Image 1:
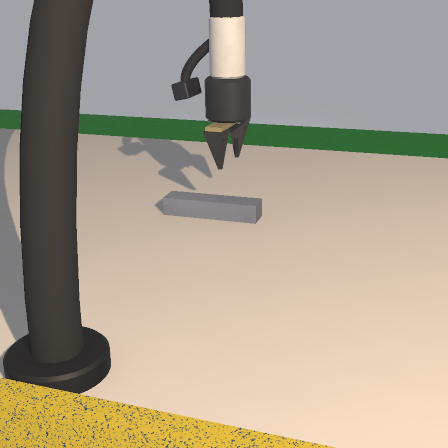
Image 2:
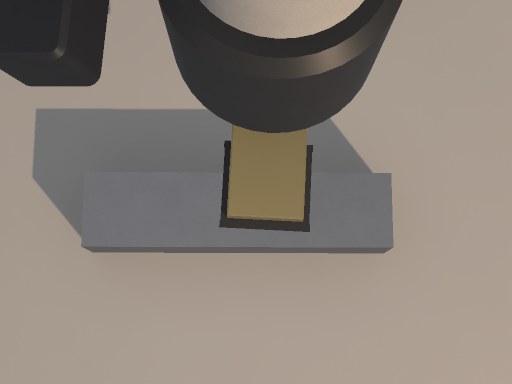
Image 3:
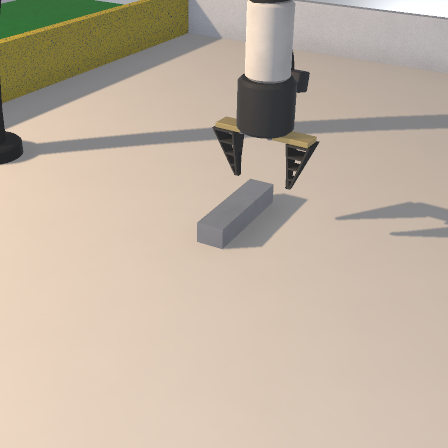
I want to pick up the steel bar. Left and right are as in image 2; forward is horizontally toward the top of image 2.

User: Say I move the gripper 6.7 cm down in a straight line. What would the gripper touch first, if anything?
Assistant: The steel bar
